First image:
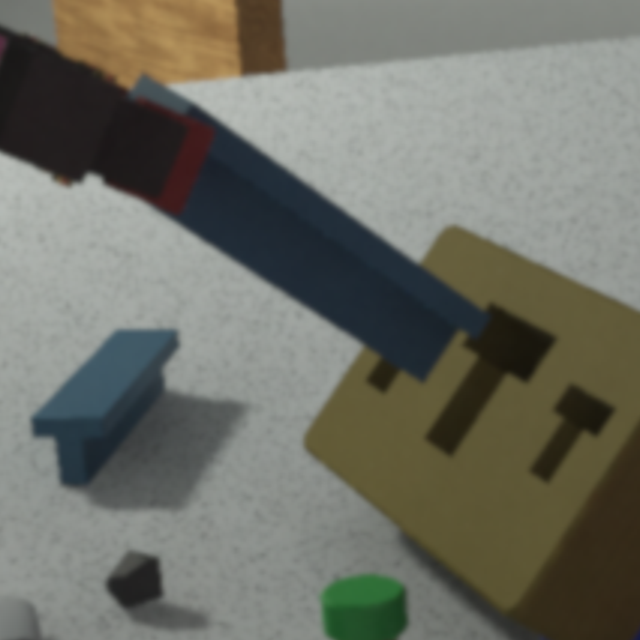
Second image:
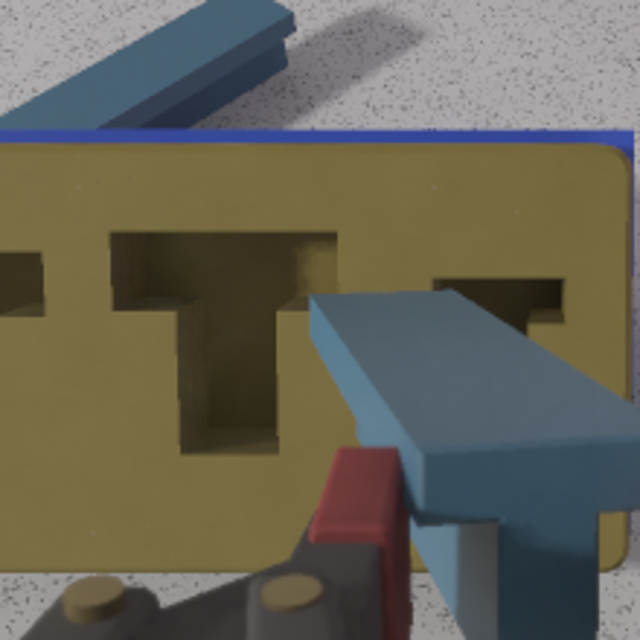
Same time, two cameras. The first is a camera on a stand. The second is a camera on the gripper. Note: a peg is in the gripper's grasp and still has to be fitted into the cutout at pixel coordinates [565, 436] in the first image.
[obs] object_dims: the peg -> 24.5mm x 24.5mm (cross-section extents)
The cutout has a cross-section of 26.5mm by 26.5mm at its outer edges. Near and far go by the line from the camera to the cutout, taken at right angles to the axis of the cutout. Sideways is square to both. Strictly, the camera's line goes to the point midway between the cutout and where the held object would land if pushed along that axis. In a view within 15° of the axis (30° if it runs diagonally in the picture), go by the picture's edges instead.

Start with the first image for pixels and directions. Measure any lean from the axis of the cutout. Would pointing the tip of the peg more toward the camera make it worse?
No

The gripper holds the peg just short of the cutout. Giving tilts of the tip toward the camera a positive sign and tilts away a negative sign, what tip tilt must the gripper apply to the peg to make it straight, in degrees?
+14°

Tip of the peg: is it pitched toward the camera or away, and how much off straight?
Away, 14°

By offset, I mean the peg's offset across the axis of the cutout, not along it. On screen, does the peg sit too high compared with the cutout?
Yes

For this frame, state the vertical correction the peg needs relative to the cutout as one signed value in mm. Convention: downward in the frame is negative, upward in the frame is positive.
-2.4 mm

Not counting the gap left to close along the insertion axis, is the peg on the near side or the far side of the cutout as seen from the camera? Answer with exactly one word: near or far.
far

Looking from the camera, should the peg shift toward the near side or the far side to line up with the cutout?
Near side

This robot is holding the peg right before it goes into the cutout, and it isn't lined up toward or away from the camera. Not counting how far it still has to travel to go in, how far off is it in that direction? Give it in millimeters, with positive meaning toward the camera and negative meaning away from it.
-19.0 mm
